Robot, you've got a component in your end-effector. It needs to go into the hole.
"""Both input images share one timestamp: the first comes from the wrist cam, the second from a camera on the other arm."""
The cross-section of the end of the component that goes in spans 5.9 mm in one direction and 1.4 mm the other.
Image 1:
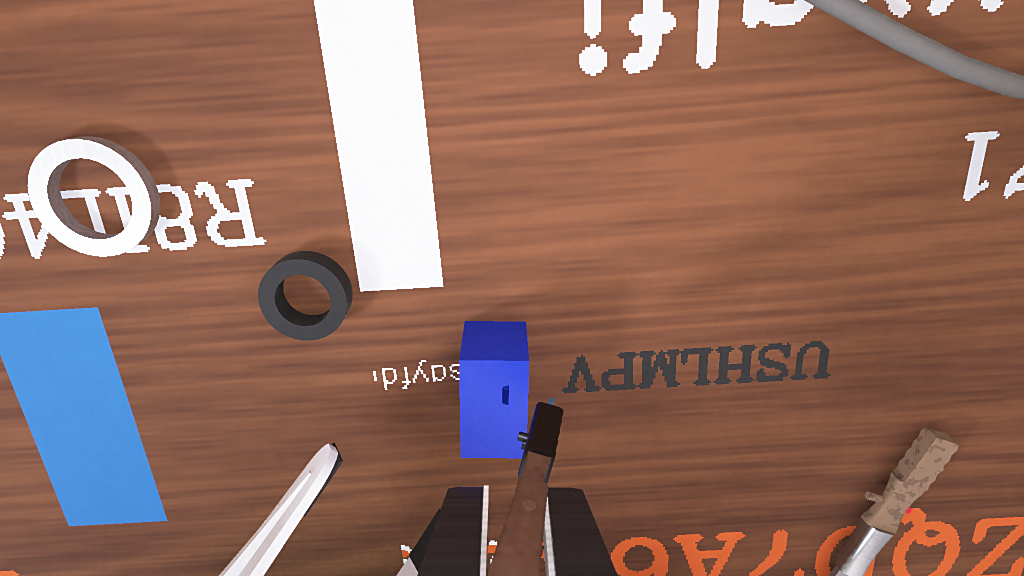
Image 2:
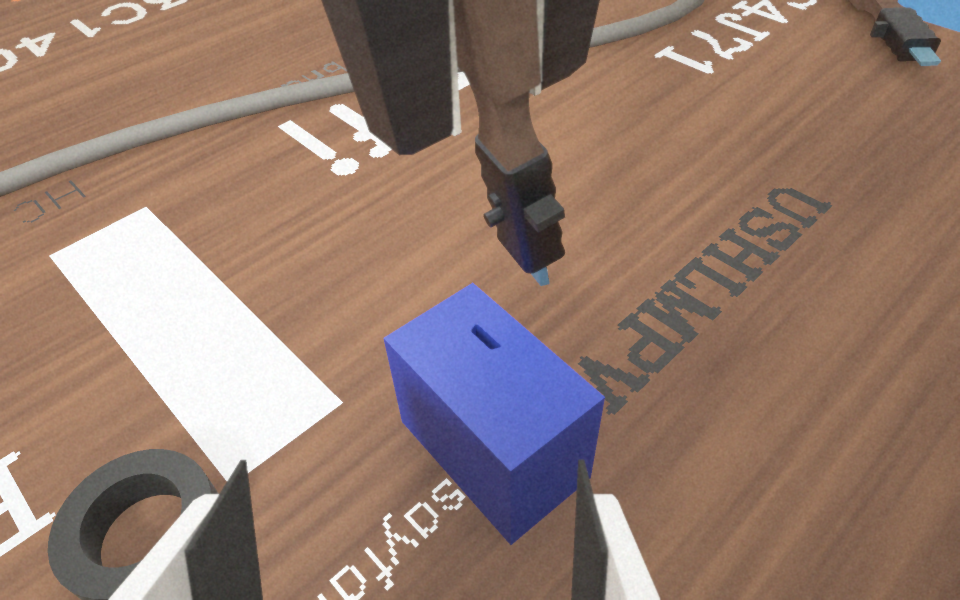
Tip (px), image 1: [549, 406]
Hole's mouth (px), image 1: [505, 395]
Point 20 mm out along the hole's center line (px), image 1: [505, 438]
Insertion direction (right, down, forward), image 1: [-0.01, -0.37, 0.93]
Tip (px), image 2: [536, 274]
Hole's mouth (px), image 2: [484, 337]
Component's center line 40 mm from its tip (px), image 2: [493, 64]
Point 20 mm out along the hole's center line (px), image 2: [480, 246]
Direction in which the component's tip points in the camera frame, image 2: [0.19, 0.58, 0.79]
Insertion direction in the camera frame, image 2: [0.03, 0.67, 0.74]
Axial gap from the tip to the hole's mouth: 6.1 mm
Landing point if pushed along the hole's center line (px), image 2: [535, 300]
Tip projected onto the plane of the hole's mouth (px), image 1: [548, 394]

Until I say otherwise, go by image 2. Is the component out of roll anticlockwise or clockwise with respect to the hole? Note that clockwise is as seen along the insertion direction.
Clockwise

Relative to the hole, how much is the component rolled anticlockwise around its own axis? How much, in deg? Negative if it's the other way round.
-11

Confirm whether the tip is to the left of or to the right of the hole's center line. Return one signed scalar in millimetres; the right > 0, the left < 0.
8.4

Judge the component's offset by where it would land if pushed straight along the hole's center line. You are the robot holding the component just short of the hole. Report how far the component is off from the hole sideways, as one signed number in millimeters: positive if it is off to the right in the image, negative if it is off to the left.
+8.4 mm

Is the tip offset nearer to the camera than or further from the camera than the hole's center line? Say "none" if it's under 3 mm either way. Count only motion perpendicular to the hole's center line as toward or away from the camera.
Further

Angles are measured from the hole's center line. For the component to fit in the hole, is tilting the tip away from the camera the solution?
No

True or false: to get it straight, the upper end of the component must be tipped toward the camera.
False

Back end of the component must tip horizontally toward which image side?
Right

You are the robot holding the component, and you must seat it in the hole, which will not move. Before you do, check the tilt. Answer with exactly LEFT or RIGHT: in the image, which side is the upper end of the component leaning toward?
LEFT
